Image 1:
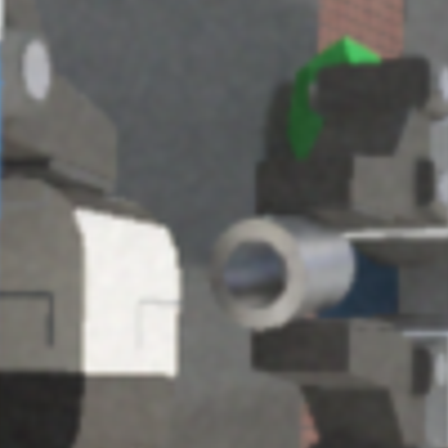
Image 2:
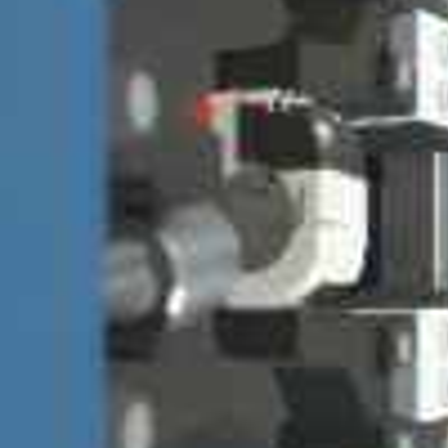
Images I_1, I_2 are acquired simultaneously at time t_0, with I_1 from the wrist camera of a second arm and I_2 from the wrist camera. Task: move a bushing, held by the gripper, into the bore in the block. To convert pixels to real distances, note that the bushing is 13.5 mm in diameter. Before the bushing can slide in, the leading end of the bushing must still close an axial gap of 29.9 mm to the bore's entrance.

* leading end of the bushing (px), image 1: (256, 274)
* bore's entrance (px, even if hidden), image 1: (84, 311)
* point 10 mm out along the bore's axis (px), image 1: (136, 316)
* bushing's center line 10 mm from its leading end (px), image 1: (290, 267)
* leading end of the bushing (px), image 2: (183, 256)
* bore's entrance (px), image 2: (243, 218)
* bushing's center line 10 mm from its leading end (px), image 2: (142, 270)
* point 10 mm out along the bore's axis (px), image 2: (214, 213)
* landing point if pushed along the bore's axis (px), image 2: (275, 265)
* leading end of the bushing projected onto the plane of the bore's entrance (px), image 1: (122, 251)

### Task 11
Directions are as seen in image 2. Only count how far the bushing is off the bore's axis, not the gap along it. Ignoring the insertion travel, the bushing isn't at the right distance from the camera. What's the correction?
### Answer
Move it farther from the camera.

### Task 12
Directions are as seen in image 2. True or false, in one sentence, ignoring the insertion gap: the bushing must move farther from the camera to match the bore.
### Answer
True, it must move farther from the camera.

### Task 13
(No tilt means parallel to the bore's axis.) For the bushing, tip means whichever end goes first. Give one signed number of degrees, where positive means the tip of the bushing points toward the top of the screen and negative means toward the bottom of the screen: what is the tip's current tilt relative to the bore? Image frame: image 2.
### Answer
10

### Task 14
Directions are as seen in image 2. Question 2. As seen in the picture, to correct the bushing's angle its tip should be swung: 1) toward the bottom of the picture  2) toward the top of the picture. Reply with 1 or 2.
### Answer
1

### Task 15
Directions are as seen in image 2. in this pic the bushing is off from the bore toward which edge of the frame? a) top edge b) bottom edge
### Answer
b

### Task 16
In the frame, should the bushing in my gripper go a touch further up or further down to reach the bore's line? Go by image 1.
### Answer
down

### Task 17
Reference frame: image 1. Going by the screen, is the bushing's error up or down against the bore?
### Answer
The error is up on the screen.
